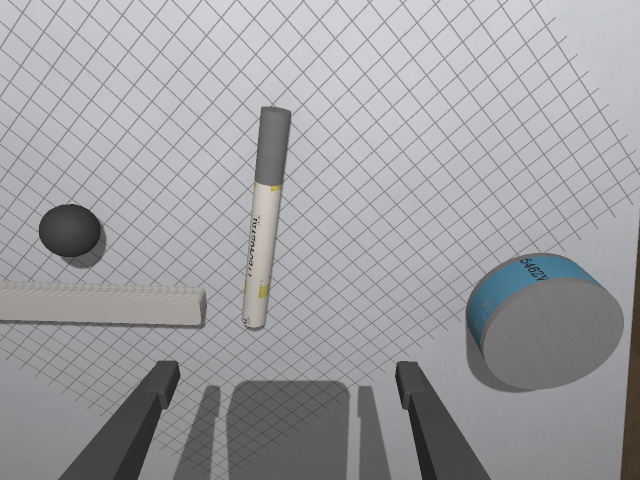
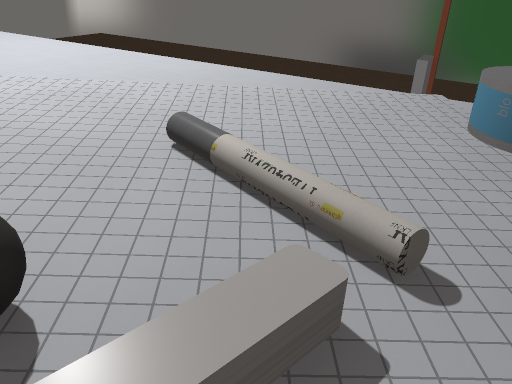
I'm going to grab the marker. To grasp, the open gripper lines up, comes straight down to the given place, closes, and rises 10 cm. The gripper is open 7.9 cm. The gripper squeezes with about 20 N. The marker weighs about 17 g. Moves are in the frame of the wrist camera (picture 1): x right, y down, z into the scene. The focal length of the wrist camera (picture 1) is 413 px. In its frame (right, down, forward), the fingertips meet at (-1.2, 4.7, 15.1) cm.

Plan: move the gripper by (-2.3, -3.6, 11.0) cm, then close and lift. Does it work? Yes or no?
Yes

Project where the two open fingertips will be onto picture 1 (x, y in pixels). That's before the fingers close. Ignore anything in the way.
(202, 256) and (327, 257)
